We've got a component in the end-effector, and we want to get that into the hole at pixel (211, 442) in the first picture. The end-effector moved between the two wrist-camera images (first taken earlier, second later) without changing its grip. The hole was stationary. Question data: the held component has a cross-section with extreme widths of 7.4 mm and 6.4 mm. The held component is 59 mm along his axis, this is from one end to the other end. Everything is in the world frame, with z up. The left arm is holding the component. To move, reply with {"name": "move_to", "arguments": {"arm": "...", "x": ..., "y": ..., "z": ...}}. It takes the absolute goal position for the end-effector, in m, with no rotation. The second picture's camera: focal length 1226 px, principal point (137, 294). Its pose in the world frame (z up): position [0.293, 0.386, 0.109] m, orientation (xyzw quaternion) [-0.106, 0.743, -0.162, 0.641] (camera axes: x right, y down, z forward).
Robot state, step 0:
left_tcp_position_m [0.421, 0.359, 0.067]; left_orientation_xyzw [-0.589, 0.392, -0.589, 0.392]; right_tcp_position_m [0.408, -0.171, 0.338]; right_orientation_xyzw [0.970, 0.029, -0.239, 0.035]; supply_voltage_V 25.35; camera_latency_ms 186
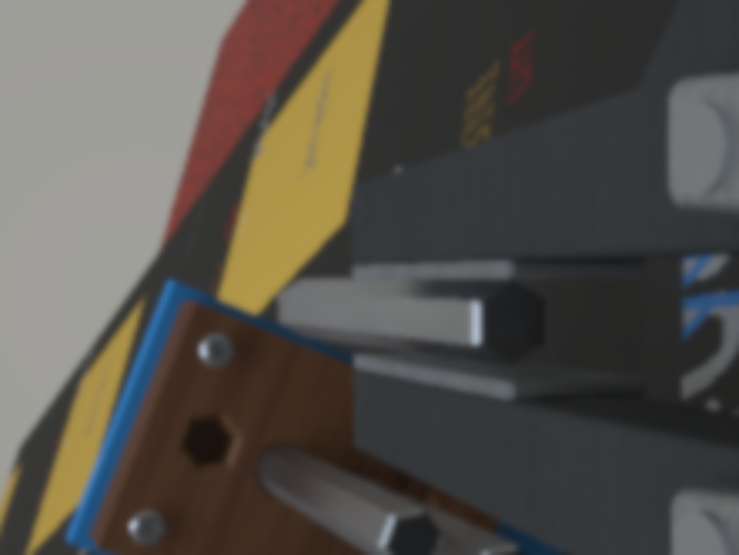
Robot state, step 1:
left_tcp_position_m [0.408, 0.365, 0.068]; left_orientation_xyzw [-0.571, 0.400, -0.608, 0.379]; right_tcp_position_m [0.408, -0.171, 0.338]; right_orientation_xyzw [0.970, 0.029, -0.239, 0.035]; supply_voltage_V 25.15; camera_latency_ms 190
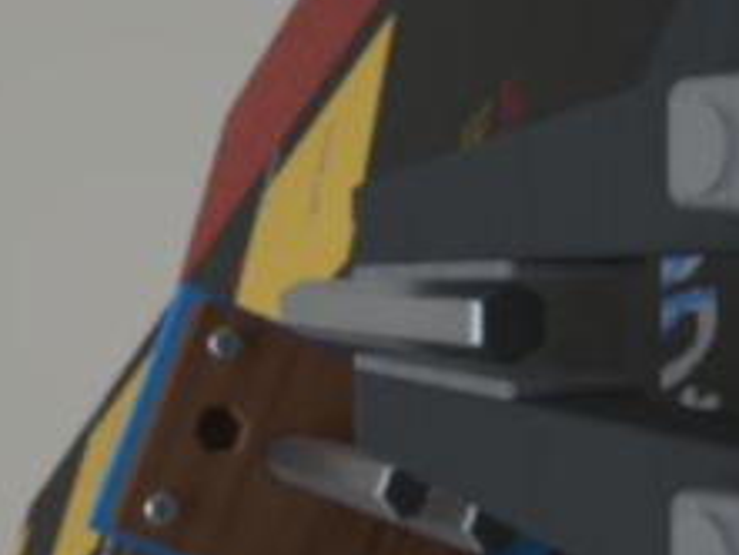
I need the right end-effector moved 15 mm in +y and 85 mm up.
{"name": "move_to", "arguments": {"arm": "right", "x": 0.408, "y": -0.156, "z": 0.423}}
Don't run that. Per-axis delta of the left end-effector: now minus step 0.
[-0.013, 0.006, 0.001]
